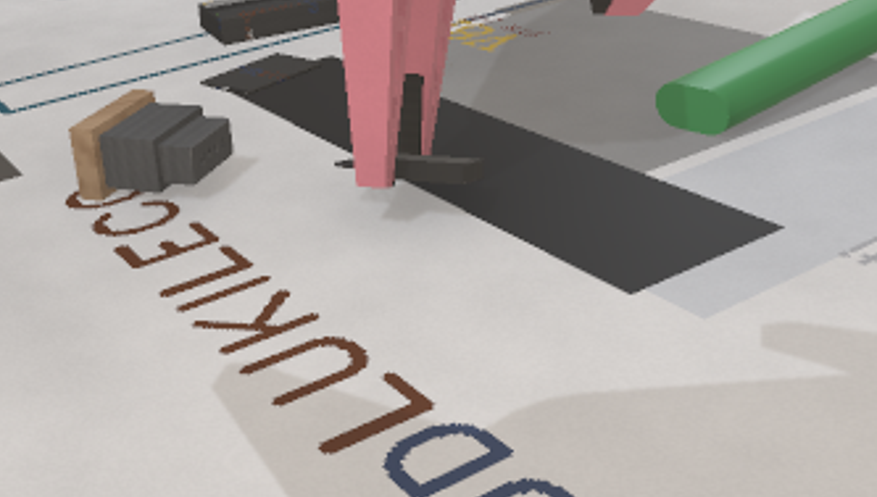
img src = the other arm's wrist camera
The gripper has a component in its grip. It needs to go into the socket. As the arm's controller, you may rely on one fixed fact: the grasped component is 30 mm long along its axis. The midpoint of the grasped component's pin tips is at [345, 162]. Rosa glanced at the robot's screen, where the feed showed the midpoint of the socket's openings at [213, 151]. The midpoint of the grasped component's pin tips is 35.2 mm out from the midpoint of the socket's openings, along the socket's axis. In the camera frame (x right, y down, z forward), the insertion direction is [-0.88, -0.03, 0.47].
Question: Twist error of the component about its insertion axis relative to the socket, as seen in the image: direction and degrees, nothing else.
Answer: clockwise 19°
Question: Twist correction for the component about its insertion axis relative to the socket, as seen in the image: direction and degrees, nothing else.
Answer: counterclockwise 19°
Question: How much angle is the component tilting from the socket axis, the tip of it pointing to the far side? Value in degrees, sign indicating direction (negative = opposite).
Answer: 0
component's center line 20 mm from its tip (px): [428, 168]
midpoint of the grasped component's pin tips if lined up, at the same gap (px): [345, 162]
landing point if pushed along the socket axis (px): [212, 151]
